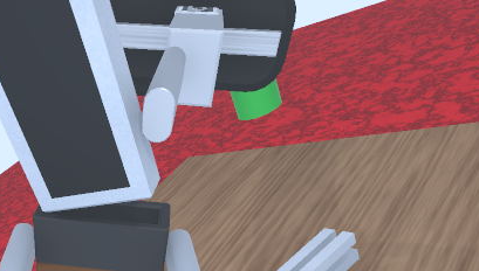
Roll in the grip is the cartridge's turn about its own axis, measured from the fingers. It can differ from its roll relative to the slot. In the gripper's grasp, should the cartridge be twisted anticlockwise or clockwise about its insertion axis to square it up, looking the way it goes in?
Anticlockwise
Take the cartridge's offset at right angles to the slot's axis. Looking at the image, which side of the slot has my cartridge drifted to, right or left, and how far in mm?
Left, 0.9 mm
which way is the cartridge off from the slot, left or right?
left
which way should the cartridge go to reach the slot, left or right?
right
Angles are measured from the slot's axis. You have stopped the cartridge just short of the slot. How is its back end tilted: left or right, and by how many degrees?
Left, 20°
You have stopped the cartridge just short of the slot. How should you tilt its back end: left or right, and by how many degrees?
Right, 20°
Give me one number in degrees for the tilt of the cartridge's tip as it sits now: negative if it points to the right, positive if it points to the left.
-20°
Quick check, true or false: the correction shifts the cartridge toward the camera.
False
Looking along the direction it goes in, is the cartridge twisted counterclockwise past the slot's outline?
No.
